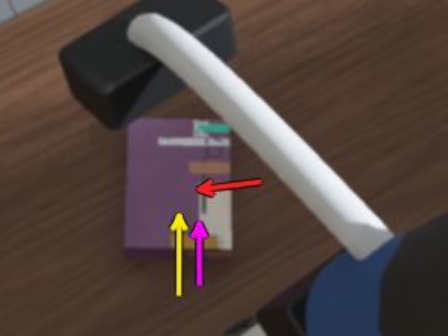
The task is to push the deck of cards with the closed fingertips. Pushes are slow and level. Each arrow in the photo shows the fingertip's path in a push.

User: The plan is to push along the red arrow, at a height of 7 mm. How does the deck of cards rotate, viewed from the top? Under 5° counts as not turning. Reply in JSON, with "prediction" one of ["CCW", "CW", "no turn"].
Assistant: {"prediction": "no turn"}
